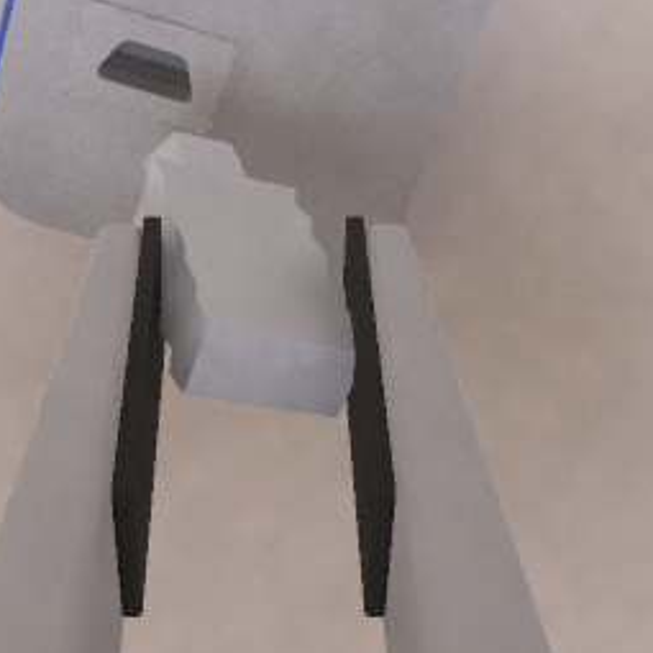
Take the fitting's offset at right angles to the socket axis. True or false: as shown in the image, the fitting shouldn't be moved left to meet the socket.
False
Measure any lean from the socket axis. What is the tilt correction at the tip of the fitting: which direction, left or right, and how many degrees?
Right, 14°
